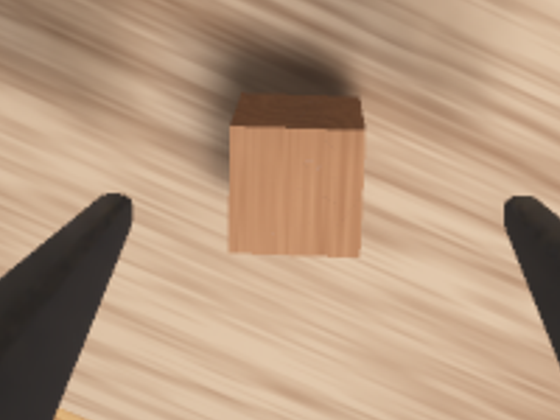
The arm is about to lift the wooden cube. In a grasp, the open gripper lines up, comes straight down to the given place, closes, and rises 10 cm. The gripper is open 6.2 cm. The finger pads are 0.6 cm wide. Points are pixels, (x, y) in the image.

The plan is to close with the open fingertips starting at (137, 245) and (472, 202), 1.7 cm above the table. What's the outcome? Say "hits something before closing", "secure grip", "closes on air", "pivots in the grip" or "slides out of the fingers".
secure grip
